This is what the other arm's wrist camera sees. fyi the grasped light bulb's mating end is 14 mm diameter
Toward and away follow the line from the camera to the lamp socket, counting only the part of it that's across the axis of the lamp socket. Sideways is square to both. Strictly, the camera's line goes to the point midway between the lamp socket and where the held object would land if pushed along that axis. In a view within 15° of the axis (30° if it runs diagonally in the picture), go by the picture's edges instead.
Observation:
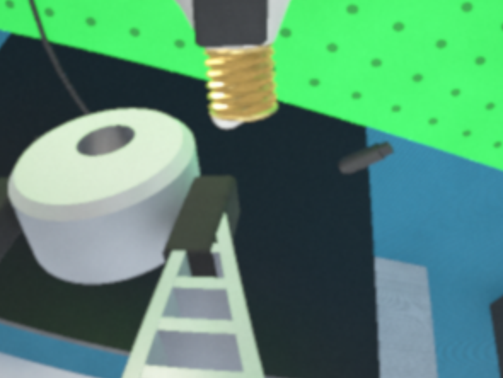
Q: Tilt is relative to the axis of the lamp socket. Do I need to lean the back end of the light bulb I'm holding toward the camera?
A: Yes.

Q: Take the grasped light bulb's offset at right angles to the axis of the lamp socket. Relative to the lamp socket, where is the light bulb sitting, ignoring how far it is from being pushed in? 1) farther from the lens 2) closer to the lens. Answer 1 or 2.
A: 2

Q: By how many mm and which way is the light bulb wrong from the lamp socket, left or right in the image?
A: 31.5 mm right

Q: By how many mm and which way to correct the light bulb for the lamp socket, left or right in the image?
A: 31.5 mm left
